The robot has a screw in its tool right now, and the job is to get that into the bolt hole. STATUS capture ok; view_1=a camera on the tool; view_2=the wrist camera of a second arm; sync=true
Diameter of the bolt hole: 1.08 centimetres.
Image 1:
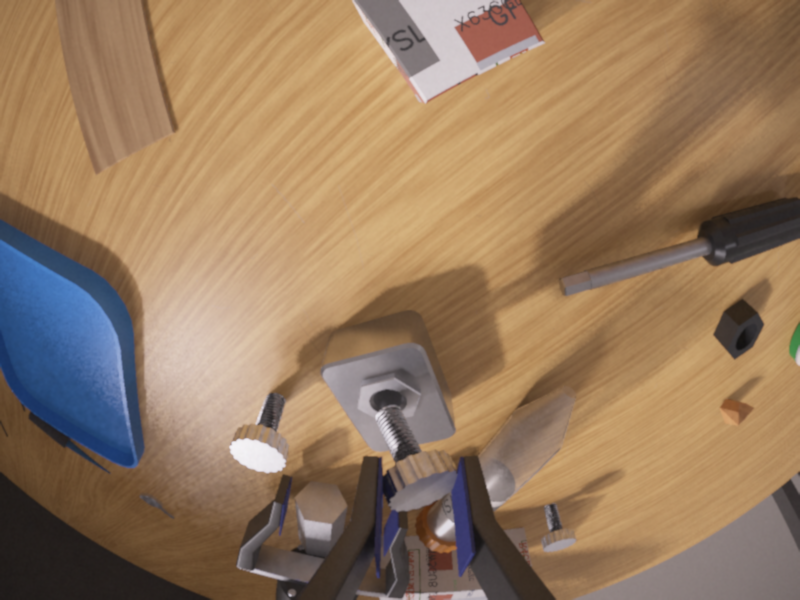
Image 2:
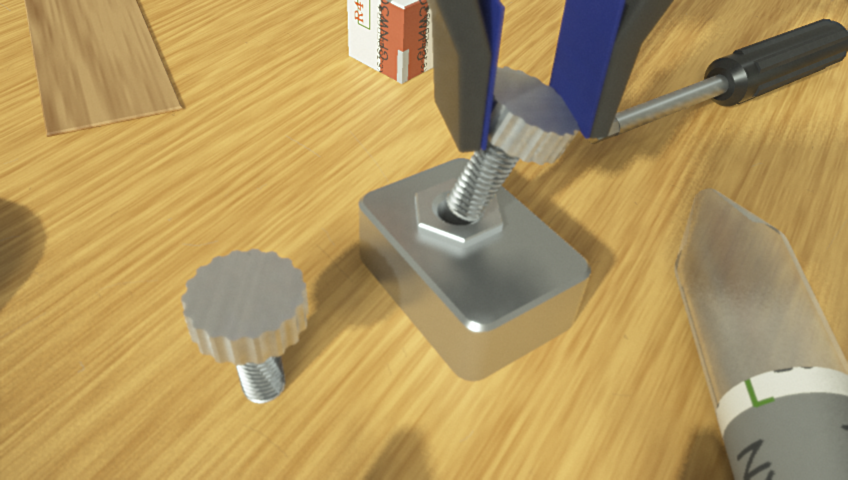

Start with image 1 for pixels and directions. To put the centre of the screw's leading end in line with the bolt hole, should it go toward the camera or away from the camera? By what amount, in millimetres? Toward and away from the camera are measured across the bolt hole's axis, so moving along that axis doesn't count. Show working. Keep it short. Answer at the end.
Image 1: leading end at (388, 413), bolt hole at (388, 402)
Image 2: leading end at (463, 207), bolt hole at (458, 207)
Let g be the gap along the axis, d the offset away from image 1's camera, and s the offset to the right in image 1
s ≈ 0.2 mm
In image 1 it looks 4.1 mm out along the axis: 0.74 g + 0.67 d = 4.1
In image 2 it looks 0.2 mm out along the axis: 0.75 g - 0.62 d + 0.22 s = 0.2
Solving: g = 2.8 mm, d = 3.1 mm
Answer: Toward, 3.1 mm

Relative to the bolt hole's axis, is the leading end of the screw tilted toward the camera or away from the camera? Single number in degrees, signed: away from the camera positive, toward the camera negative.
-3

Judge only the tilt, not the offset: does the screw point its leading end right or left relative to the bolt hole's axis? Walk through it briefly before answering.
Leading end at (388, 413)
30 mm back along its center line: (421, 484)
If it were straight, that would be at (385, 486)
The difference has a component of 36.1 px right
At about 3.28 px/mm, that's 36.1 / 3.28 = 11.0 mm
Its tail end leans asin(11.0 / 30) = 22° that way, so its leading end points left
Answer: Left

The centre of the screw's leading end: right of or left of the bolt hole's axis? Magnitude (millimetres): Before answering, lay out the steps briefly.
Leading end at (388, 413), bolt hole at (388, 402)
Gap along the axis ≈ 2.7 mm
Pushed straight in, it lands at (388, 408)
Its miss has a component of 0.5 px right
Scale that way ≈ 2.8 px/mm
Offset = 0.5 / 2.8 = 0.2 mm
Answer: Right, 0.2 mm
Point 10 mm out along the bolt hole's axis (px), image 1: (387, 423)
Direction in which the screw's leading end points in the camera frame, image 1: [-0.36, -0.55, 0.75]
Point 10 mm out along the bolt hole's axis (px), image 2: (462, 176)
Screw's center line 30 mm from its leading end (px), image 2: (525, 111)
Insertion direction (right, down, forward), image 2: [-0.05, 0.71, 0.70]
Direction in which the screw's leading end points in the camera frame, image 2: [-0.42, 0.67, 0.61]
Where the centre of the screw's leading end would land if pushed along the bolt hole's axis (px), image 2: (462, 215)
